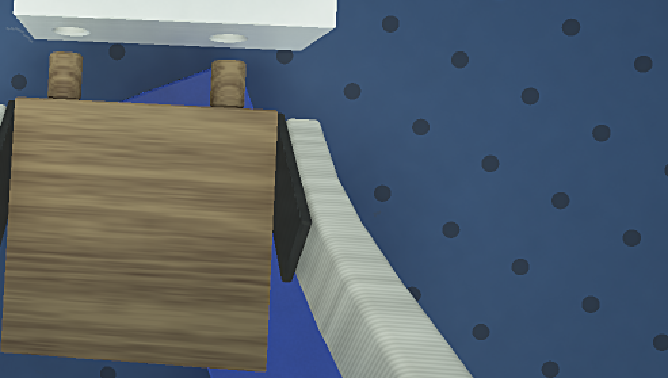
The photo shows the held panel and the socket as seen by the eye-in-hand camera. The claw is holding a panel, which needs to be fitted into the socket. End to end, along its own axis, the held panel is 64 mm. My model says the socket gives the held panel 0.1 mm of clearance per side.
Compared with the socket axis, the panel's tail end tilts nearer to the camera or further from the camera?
Further

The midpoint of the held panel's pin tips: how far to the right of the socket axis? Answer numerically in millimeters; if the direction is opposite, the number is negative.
-0.2

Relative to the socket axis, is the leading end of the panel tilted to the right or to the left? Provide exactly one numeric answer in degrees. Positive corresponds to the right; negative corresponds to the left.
0

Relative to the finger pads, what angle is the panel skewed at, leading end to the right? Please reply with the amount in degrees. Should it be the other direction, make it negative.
0

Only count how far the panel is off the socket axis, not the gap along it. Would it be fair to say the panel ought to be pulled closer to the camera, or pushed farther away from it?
pushed

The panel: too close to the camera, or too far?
Too close

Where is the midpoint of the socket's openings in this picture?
[149, 34]

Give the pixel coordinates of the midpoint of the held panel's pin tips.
[147, 57]

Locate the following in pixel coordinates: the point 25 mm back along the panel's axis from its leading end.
[141, 170]

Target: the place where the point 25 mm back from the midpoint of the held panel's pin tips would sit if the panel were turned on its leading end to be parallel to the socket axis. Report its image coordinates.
[141, 171]

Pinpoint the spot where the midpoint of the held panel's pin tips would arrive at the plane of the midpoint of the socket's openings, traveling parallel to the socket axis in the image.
[148, 31]

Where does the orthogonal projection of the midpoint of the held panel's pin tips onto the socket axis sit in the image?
[147, 60]
